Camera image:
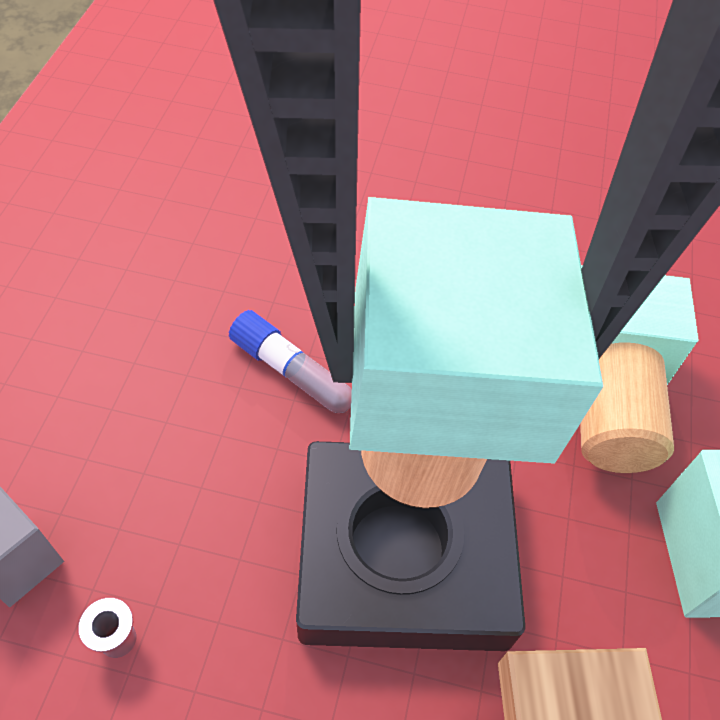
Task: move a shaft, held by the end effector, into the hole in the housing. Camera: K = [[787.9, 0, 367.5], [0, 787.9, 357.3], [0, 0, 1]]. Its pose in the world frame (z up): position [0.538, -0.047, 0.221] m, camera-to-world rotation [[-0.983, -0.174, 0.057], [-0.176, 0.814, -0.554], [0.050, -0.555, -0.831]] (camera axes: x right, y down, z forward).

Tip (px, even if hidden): (420, 454)
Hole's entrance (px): (400, 529)
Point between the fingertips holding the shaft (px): (454, 367)
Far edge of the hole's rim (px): (410, 486)
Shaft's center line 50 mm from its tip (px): (462, 330)
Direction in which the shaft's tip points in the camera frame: [-0.11, 0.58, 0.81]
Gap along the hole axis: 59.2 mm
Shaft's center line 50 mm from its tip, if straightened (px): (448, 335)
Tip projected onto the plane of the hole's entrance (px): (400, 542)
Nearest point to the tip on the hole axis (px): (421, 439)

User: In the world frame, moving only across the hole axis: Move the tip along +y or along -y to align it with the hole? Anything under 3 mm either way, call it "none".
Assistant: -y

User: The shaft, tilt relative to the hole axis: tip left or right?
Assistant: Left

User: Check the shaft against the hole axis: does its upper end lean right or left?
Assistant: Right

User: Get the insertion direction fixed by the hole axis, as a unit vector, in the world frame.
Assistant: [0.00, 0.00, -1.00]

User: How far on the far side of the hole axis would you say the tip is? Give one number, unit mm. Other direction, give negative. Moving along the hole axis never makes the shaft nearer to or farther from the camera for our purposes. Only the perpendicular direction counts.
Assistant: -4.1

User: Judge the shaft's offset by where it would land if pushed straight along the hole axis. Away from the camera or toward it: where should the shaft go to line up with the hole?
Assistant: Away from it

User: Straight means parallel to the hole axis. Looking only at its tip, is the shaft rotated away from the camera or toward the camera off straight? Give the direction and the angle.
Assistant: Toward the camera, 2°

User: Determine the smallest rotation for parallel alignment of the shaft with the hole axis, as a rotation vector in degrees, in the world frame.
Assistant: [-2, 3, 0]
